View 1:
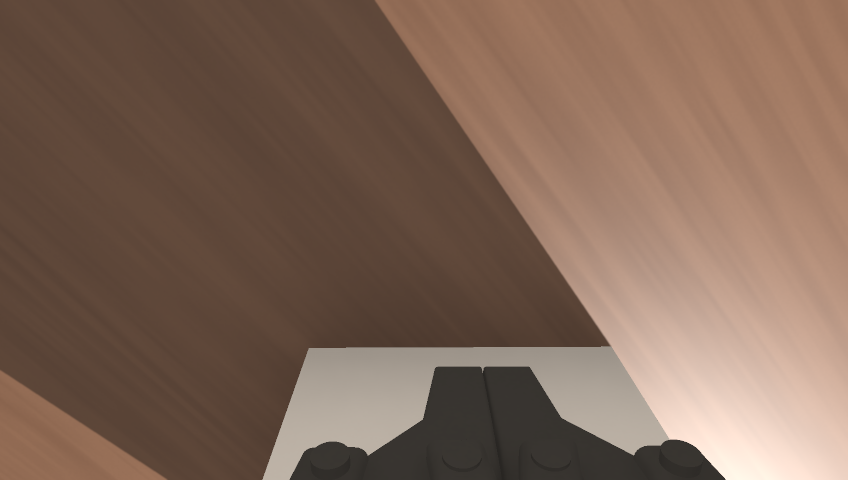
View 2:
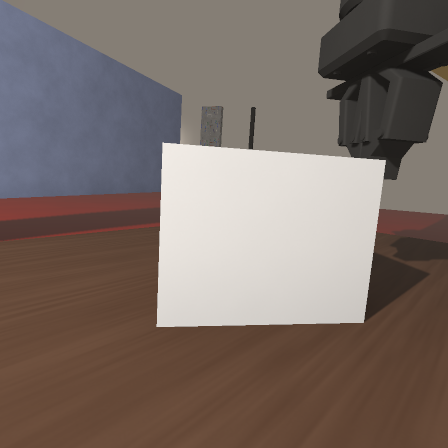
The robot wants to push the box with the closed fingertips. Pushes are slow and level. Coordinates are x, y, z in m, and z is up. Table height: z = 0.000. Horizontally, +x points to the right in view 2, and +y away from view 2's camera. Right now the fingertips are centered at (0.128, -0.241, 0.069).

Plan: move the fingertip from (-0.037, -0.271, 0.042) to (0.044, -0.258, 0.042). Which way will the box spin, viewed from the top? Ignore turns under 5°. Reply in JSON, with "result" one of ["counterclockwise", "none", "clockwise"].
{"result": "none"}
